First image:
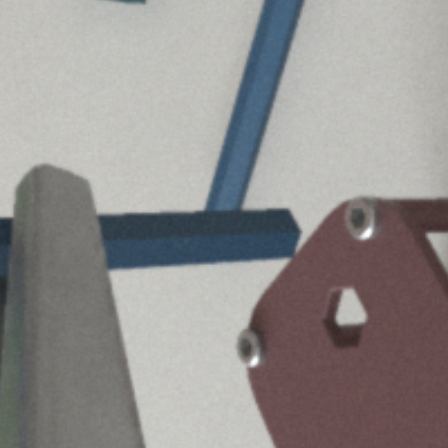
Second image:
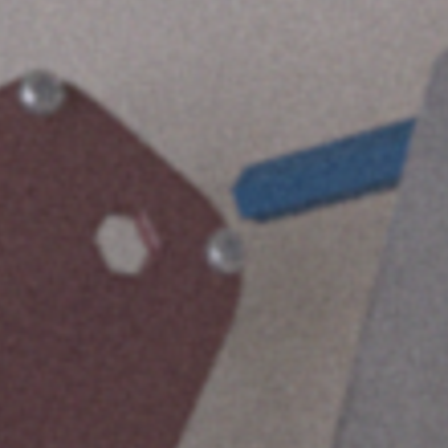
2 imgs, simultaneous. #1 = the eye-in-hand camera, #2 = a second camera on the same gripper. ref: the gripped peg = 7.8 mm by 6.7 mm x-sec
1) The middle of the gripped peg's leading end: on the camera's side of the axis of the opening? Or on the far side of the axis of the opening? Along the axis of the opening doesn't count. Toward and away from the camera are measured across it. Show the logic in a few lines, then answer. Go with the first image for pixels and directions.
The first image: tip at (281, 234), opening at (343, 317)
The second image: tip at (252, 195), opening at (128, 240)
Let g be the gap along the axis, d the offset away from the first image's camera, and s the offset downward in the first image
s ≈ -11.9 mm
In the first image it looks 7.1 mm out along the axis: 0.77 g + 0.63 d + 0.03 s = 7.1
In the second image it looks 2.9 mm across the axis (down is positive): -1.0 d - 0.09 s = 2.9
Solving: g = 11.2 mm, d = -1.8 mm
Answer: camera's side
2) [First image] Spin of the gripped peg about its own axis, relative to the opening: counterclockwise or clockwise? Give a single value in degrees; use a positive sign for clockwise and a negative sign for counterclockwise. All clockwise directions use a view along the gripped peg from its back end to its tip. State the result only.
+2
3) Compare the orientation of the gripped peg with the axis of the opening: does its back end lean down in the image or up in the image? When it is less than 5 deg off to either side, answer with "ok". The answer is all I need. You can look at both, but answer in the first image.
ok
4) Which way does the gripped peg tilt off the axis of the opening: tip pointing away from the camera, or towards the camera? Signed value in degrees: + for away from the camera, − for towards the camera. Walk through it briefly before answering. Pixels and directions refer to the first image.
Tip at (281, 234)
30 mm back along its center line: (109, 242)
If it were straight, that would be at (86, 240)
The difference has a component of 19.7 px towards the camera
At about 3.89 px/mm, that's 19.7 / 3.89 = 5.1 mm
Its back end leans asin(5.1 / 30) = 10° that way, so its tip points away from the camera
Answer: +10
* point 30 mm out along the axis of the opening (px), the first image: (160, 330)
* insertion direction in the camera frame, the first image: [0.90, -0.02, 0.44]
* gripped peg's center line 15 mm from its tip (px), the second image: (333, 172)
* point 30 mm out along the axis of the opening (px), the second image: (278, 153)
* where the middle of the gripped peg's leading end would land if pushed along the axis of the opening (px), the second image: (200, 224)
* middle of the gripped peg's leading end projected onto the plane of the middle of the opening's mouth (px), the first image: (346, 232)
